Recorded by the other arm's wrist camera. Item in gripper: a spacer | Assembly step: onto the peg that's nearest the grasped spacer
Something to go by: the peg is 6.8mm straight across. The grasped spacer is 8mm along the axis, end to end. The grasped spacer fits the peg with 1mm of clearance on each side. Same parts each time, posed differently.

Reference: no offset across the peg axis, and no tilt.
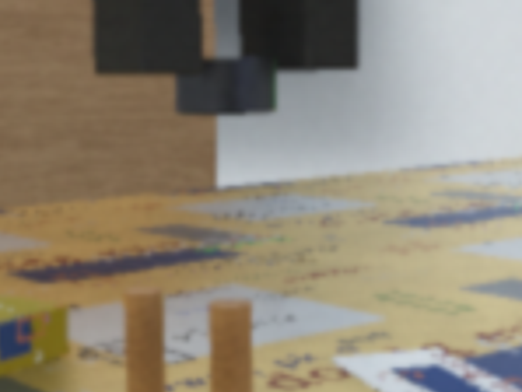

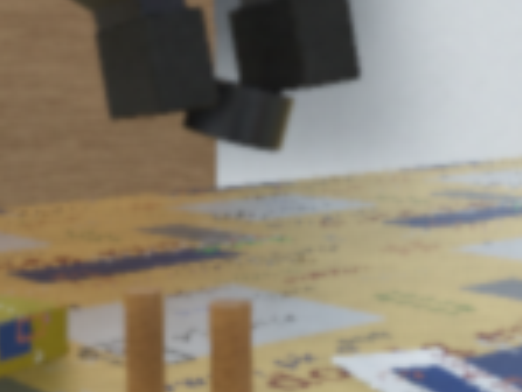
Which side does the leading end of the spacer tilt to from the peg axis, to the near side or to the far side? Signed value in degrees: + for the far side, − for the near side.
0.9
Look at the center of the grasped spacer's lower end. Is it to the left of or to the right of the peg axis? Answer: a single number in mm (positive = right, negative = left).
1
